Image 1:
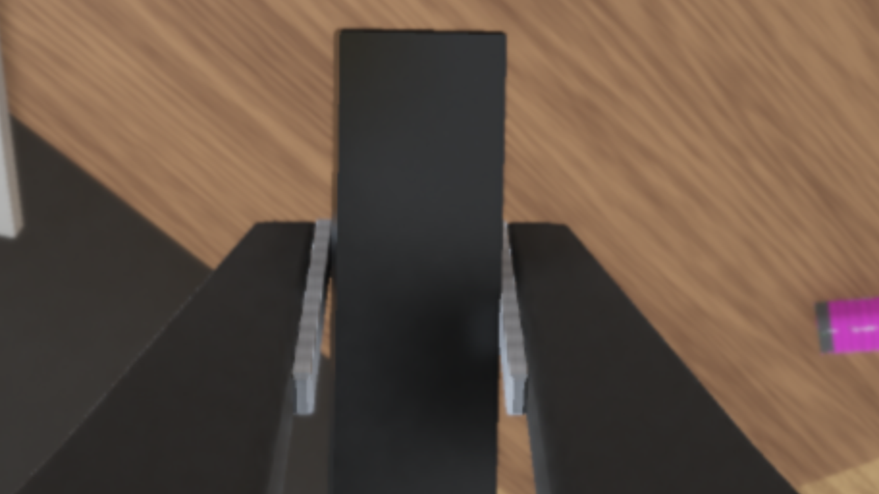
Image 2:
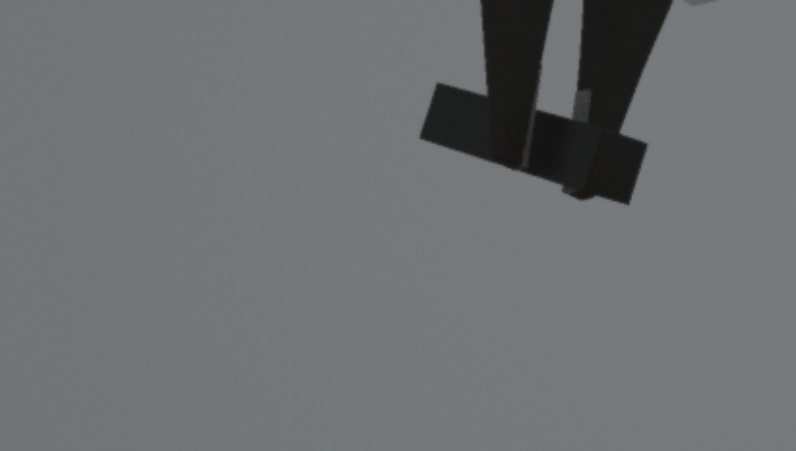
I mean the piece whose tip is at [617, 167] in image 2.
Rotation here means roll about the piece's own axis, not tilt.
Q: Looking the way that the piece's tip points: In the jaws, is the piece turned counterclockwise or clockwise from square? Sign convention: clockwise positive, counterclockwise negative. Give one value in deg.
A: 6
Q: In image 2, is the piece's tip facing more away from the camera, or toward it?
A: Toward
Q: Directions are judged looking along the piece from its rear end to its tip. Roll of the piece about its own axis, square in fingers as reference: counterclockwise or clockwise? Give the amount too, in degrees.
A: Clockwise, 6°
